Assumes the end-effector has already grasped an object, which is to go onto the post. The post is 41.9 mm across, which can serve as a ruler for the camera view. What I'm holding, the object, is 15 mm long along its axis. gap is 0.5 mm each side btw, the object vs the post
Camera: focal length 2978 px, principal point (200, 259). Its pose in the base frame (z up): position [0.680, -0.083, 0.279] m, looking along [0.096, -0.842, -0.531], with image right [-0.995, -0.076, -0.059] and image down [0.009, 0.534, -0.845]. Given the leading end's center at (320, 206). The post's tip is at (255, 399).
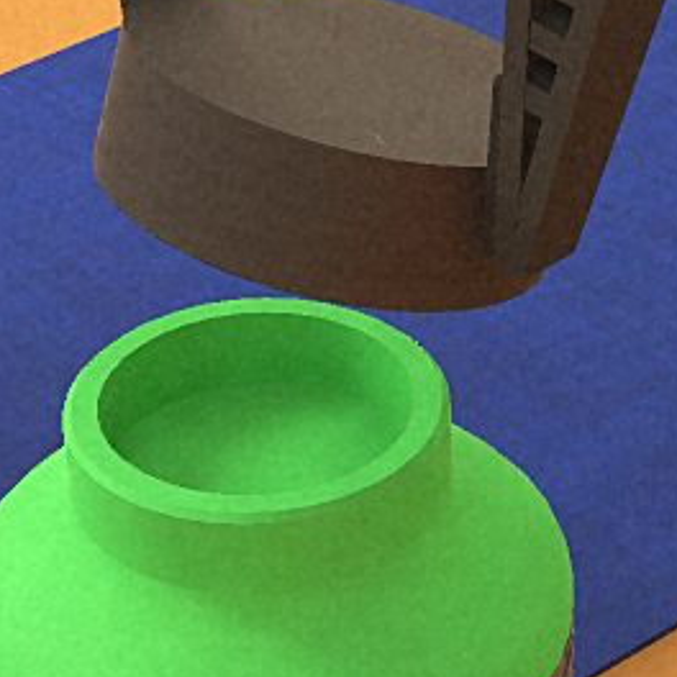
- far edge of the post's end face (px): (252, 298)

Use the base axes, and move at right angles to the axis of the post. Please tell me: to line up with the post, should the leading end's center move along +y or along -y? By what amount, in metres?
0.008 m -y
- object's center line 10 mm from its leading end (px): (343, 115)
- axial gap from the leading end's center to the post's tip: 0.029 m

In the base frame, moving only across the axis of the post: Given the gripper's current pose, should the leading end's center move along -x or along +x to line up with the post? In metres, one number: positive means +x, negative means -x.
0.008
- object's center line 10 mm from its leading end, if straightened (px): (316, 119)

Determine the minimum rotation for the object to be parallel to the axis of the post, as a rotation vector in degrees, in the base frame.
[-9, 15, 0]

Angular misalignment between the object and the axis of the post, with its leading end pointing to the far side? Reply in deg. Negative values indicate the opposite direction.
-8
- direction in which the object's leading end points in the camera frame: [-0.21, 0.89, 0.39]
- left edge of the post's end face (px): (70, 409)

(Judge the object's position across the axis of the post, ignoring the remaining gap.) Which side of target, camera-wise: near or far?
Near.
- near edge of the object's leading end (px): (338, 305)

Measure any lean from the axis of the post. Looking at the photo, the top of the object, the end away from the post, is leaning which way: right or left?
right

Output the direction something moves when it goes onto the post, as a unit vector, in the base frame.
[0.00, 0.00, -1.00]
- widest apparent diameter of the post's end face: 372 px
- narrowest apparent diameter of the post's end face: 213 px
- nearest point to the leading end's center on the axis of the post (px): (241, 167)
